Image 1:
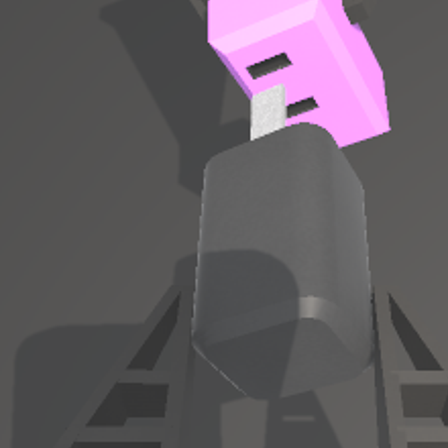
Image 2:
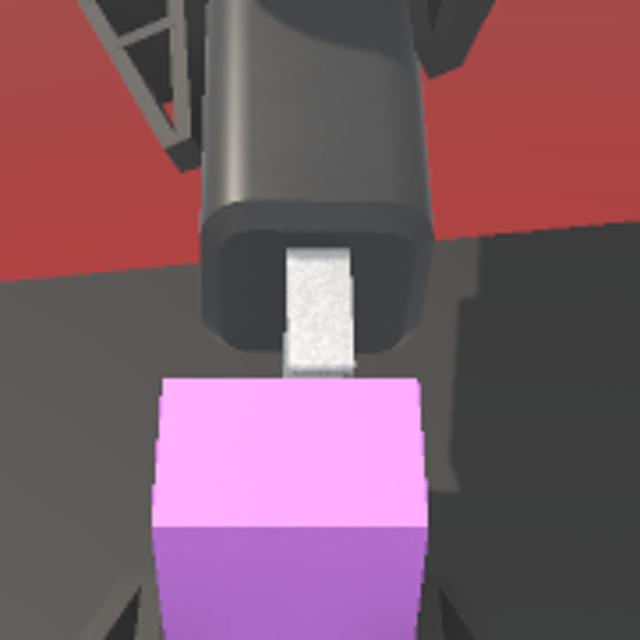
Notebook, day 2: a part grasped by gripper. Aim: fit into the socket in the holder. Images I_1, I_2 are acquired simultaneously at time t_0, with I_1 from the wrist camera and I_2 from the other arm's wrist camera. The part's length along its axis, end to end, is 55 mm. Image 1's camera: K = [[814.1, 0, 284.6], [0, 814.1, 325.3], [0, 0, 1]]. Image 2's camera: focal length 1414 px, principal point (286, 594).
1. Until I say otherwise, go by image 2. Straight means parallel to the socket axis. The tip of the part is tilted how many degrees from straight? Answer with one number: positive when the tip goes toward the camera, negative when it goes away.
-7°

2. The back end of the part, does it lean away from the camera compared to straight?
No

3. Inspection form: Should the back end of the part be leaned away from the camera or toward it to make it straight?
The back end should be leaned 7° away from the camera.
